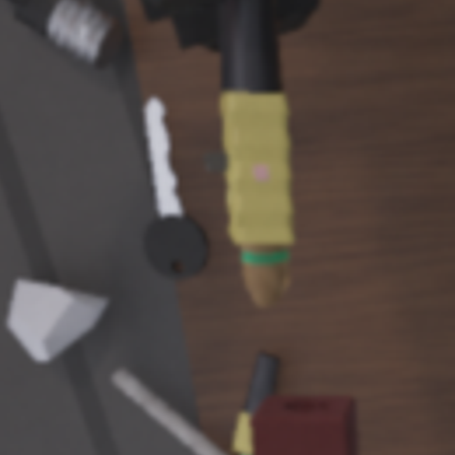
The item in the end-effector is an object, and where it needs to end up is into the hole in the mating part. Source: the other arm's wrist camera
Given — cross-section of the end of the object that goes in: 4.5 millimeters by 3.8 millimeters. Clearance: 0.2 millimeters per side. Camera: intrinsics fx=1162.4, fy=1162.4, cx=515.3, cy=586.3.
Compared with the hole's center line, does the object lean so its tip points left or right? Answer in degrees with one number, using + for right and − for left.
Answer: -1
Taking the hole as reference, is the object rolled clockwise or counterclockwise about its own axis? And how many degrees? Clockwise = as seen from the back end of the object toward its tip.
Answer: Unclear from this view: somewhere between 5 deg counterclockwise and 41 deg counterclockwise. I'd look again from closer, or from another side.
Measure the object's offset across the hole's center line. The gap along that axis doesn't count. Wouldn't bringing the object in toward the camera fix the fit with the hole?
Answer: Yes
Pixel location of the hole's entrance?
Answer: (303, 405)
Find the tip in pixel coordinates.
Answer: (265, 305)
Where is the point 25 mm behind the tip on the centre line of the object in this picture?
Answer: (248, 30)
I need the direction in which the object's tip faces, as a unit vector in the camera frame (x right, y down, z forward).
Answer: [-0.03, 0.91, 0.41]
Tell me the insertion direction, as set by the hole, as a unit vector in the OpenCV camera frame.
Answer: [0.00, 0.91, 0.41]
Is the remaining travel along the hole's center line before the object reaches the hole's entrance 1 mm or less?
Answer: no
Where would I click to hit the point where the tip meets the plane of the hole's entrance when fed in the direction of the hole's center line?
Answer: (274, 402)
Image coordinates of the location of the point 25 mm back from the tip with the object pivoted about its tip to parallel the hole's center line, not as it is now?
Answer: (241, 30)
